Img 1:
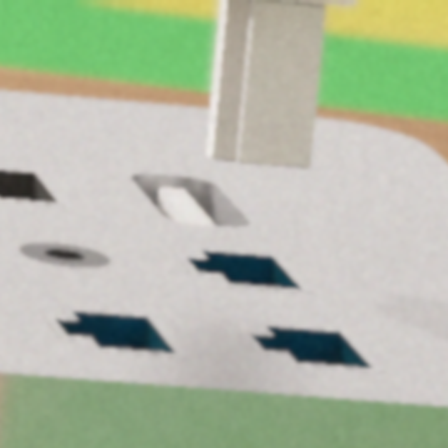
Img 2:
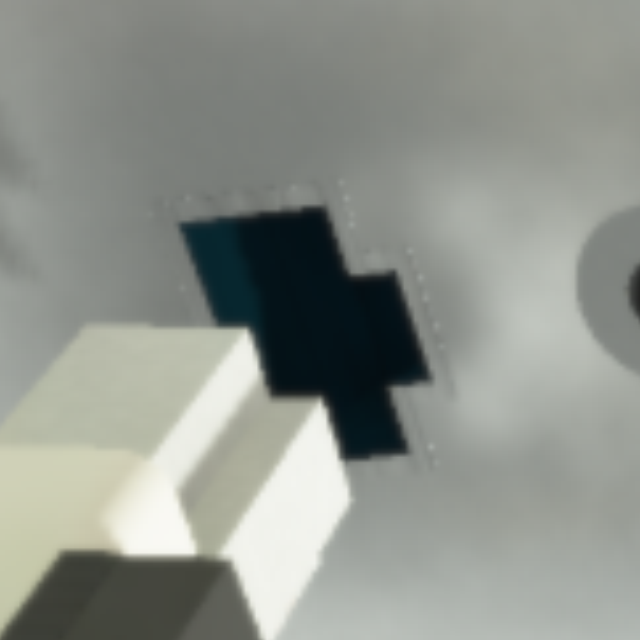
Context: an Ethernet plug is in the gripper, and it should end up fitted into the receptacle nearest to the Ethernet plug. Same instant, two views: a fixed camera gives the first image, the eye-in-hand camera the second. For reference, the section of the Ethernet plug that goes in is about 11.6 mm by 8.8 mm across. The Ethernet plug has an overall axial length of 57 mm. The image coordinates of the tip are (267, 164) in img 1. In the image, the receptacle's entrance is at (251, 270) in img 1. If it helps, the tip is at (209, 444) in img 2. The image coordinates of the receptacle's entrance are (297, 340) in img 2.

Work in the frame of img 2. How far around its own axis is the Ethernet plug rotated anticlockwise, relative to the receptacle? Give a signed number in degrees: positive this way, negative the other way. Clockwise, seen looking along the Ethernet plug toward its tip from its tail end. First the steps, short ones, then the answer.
Across its tip, its midline runs from (105, 443) to (312, 446)
Matched to the receptacle, that would run from (111, 456) to (307, 433)
So it's rolled about 9° clockwise
=> -9

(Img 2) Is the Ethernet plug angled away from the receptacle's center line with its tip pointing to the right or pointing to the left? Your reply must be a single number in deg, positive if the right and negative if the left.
-2

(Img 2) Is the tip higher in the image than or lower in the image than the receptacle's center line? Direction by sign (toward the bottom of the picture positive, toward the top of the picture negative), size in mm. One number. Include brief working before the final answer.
Tip at (209, 444), receptacle at (297, 340)
Gap along the axis ≈ 9.7 mm
Pushed straight in, it lands at (300, 378)
Its miss has a component of 38.9 px toward the bottom of the picture
Scale that way ≈ 21.3 px/mm
Offset = 38.9 / 21.3 = 1.8 mm
=> +1.8

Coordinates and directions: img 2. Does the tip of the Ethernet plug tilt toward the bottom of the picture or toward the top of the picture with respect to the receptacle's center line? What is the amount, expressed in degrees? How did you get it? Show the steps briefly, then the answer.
Tip at (209, 444)
10 mm back along its center line: (121, 568)
If it were straight, that would be at (99, 525)
The difference has a component of 47.1 px toward the bottom of the picture
At about 24.25 px/mm, that's 47.1 / 24.25 = 1.9 mm
Its tail end leans asin(1.9 / 10) = 11° that way, so its tip points toward the top of the picture
=> up, 11 degrees

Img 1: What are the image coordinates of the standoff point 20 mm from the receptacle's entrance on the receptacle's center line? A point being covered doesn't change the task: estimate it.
(283, 59)

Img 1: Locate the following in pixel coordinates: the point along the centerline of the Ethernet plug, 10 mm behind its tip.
(278, 55)

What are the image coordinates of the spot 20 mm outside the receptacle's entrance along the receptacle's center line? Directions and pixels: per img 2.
(91, 484)

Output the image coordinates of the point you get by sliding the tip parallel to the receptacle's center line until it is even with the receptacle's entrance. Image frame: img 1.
(252, 265)
